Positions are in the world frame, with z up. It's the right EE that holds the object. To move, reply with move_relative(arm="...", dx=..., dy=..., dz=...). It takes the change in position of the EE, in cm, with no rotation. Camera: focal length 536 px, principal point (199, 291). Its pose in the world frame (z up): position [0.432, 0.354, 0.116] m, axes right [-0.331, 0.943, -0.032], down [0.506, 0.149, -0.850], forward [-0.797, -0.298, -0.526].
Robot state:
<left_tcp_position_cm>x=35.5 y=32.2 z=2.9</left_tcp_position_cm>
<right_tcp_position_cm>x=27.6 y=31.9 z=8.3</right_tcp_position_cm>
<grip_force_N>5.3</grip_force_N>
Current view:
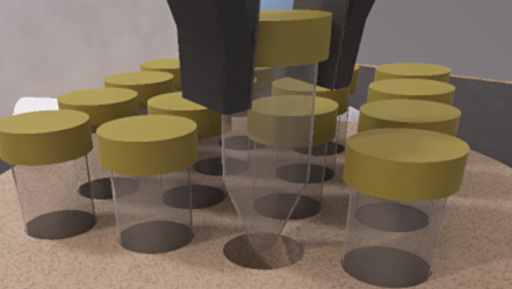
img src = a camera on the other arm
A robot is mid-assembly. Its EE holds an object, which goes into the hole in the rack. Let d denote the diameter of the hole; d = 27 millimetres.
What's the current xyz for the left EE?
x=35.5 y=32.2 z=2.9
